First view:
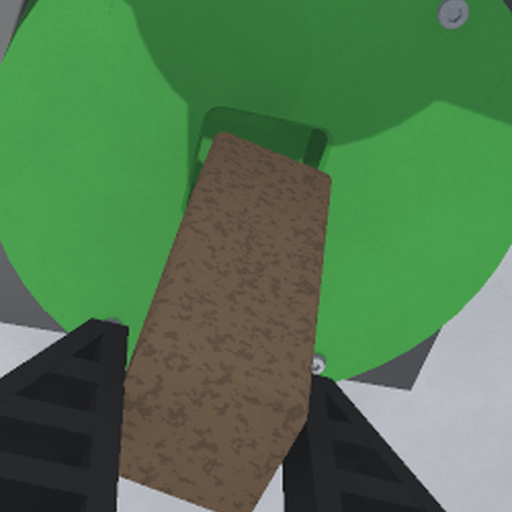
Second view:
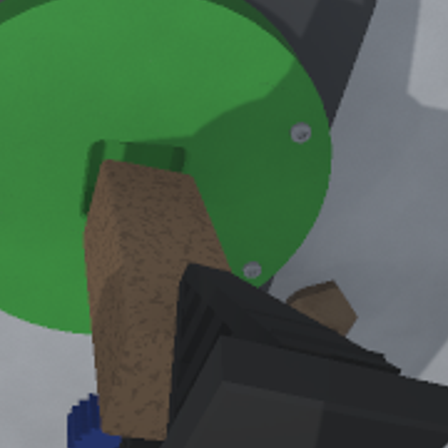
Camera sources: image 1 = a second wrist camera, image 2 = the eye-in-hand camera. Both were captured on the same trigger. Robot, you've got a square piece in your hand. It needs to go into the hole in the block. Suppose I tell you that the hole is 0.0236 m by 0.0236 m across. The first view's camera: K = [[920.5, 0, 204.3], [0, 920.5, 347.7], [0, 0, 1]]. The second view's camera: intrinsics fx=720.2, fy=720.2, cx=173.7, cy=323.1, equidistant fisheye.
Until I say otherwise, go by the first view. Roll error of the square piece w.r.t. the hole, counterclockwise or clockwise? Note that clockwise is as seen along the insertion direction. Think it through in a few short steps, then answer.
Across its leading end, its midline runs from (196, 181) to (309, 227)
Matched to the hole, that would run from (194, 187) to (312, 221)
So it's rolled about 6° clockwise
Final answer: Clockwise
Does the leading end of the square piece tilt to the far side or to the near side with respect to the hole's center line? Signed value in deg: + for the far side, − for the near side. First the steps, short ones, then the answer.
Leading end at (253, 204)
50 mm back along its center line: (213, 366)
If it were straight, that would be at (276, 378)
The difference has a component of 16.3 px to the near side
At about 5.34 px/mm, that's 16.3 / 5.34 = 3.1 mm
Its back end leans asin(3.1 / 50) = 4° that way, so its leading end points to the far side
Final answer: +4
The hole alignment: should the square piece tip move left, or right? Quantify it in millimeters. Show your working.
Leading end at (253, 204), hole at (255, 176)
Gap along the axis ≈ 11.5 mm
Pushed straight in, it lands at (249, 175)
Its miss has a component of 5.6 px left
Scale that way ≈ 5.12 px/mm
Offset = 5.6 / 5.12 = 1.1 mm
Final answer: 1.1 mm right
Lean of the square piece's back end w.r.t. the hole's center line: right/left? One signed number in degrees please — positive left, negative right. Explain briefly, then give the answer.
Leading end at (253, 204)
50 mm back along its center line: (213, 366)
If it were straight, that would be at (276, 378)
The difference has a component of 60.3 px left
At about 6.98 px/mm, that's 60.3 / 6.98 = 8.6 mm
Its back end leans asin(8.6 / 50) = 10° that way, so its leading end points right
Final answer: +10
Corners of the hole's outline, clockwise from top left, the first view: (210, 108), (331, 134), (295, 238), (183, 216)
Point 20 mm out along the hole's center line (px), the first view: (263, 229)
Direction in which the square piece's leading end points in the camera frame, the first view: [0.16, -0.59, 0.79]
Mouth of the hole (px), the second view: (133, 185)
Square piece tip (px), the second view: (138, 209)
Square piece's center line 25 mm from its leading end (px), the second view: (150, 263)
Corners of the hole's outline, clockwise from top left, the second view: (93, 142), (188, 151), (170, 224), (81, 218)
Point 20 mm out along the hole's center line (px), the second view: (140, 235)
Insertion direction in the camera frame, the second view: [-0.12, -0.73, 0.67]
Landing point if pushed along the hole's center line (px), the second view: (134, 181)
